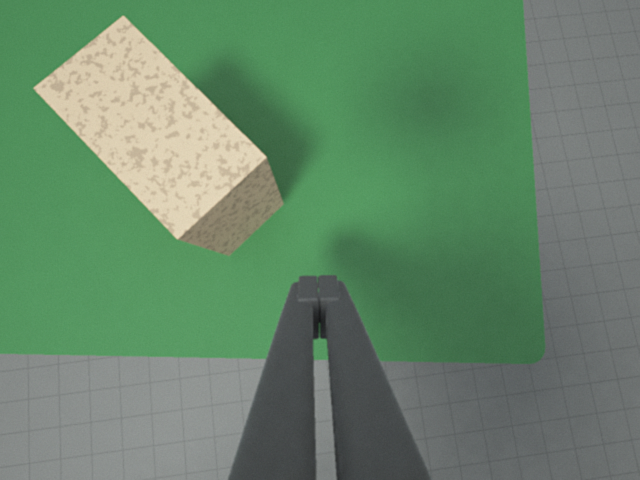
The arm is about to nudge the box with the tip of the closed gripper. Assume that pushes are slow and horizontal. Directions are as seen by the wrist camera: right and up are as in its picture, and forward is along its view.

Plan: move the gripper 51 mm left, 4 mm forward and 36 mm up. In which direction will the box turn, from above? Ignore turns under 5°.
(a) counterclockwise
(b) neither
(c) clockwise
c

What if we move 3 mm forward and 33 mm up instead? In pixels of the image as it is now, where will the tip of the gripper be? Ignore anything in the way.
(318, 202)

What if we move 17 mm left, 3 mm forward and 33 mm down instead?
(272, 382)

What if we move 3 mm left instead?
(309, 294)

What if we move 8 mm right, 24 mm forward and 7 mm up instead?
(336, 269)

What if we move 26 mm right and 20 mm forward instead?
(380, 286)
